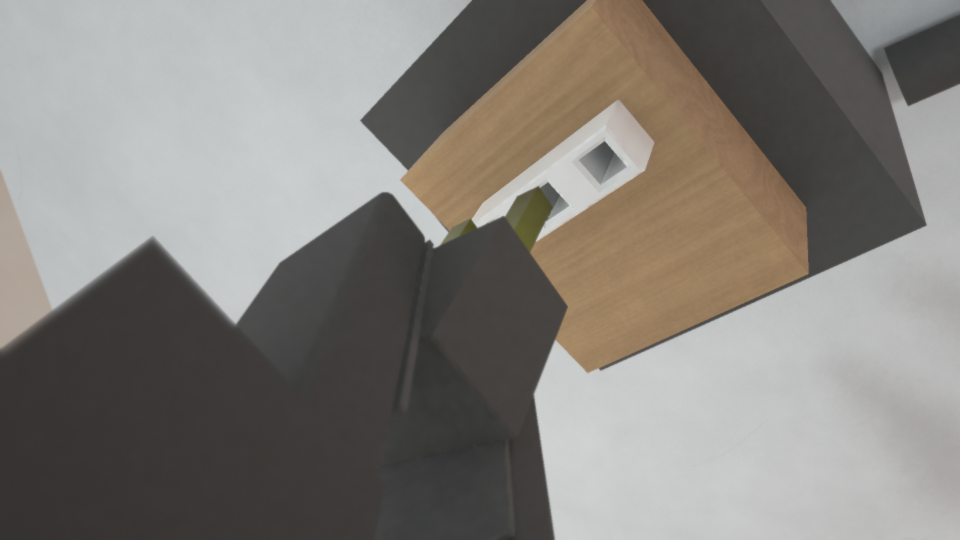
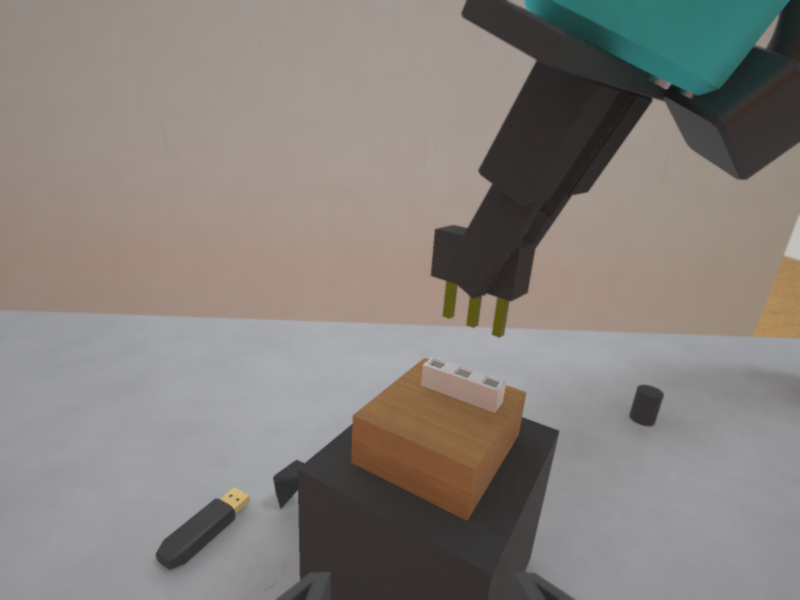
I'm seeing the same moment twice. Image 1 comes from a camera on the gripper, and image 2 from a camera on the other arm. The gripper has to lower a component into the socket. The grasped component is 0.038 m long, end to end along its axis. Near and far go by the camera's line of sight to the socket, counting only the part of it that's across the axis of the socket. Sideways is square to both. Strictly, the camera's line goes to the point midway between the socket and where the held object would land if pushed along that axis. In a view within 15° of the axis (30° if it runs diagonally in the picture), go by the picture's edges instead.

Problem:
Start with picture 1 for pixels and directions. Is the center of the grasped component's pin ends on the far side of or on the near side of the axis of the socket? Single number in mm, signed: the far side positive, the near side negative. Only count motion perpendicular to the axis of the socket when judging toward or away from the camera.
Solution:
-1

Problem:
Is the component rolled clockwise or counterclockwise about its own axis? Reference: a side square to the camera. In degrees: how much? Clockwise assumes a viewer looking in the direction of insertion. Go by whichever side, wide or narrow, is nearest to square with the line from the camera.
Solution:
26 degrees clockwise

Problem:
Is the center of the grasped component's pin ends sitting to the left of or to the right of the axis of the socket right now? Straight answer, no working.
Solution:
left

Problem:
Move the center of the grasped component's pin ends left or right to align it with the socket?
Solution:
right

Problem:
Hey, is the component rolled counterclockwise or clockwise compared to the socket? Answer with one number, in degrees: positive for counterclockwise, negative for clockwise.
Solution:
-10

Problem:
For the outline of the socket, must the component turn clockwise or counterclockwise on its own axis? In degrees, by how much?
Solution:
10 degrees counterclockwise
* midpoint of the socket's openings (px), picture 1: (546, 204)
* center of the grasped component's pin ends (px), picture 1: (468, 232)
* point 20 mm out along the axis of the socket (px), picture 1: (508, 273)
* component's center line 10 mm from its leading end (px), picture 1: (442, 272)
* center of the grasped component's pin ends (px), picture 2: (472, 325)
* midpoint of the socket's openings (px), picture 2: (463, 372)
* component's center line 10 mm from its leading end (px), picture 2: (475, 302)
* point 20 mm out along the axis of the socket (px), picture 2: (469, 327)
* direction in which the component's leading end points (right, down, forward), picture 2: [-0.06, 0.93, 0.37]
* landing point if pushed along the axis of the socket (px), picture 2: (467, 363)
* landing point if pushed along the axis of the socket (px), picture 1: (506, 175)

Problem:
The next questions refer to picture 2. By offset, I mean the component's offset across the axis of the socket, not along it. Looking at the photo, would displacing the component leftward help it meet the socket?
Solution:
Yes
